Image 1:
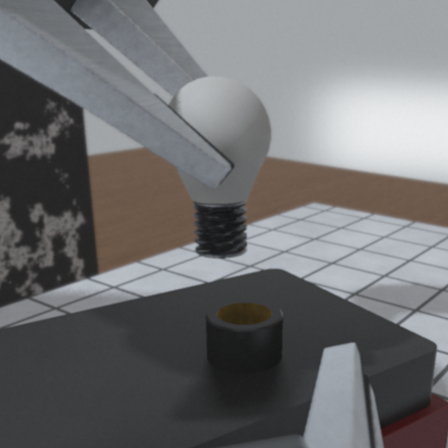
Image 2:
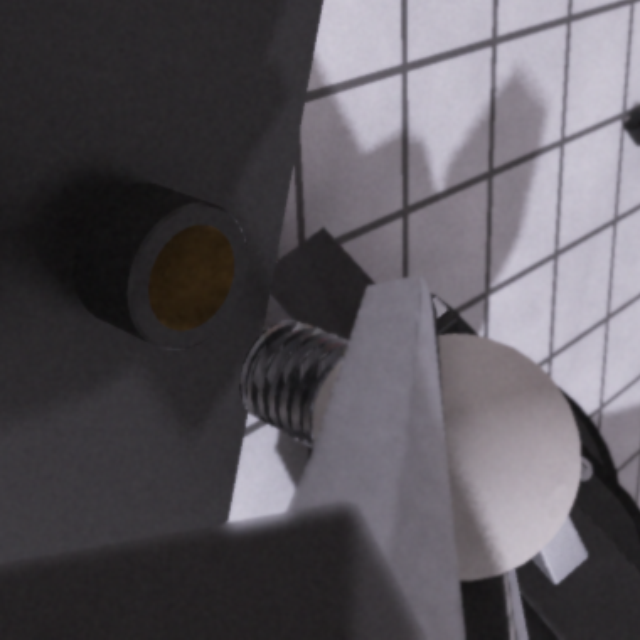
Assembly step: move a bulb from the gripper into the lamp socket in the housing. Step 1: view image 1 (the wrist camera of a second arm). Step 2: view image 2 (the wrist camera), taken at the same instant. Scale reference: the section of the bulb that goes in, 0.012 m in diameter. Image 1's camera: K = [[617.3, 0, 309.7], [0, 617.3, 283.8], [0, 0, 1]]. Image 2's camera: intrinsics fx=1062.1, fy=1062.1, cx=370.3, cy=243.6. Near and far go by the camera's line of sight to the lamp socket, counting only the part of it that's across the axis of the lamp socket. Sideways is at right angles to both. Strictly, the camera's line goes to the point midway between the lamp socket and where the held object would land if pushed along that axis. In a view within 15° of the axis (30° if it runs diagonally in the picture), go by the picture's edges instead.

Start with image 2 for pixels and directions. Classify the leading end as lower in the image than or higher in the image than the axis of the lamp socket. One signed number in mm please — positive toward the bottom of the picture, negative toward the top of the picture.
5.6

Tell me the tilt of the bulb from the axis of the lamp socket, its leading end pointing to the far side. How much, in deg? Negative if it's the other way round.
3.1

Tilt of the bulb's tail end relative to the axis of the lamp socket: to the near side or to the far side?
Near side

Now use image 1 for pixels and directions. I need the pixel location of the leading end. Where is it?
[221, 251]

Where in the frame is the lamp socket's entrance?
[244, 313]

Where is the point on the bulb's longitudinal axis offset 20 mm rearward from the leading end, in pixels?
[218, 161]

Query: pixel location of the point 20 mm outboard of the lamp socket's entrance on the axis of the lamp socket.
[244, 232]

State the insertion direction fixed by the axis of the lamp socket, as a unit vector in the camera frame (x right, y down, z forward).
[-0.04, 0.93, 0.36]

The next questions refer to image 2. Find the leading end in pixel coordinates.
[278, 369]

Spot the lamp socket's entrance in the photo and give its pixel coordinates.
[193, 278]

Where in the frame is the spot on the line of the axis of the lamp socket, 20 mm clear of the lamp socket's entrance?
[312, 327]

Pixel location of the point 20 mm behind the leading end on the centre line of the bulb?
[412, 432]

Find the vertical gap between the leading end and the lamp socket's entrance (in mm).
16.4 mm

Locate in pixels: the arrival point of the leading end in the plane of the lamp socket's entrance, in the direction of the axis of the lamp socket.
[183, 325]

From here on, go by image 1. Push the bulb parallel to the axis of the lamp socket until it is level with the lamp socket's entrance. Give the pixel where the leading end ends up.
[222, 318]

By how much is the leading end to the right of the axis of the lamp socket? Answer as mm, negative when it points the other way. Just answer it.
-5.2

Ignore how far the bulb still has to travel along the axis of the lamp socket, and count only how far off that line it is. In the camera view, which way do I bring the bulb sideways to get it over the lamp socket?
To the right
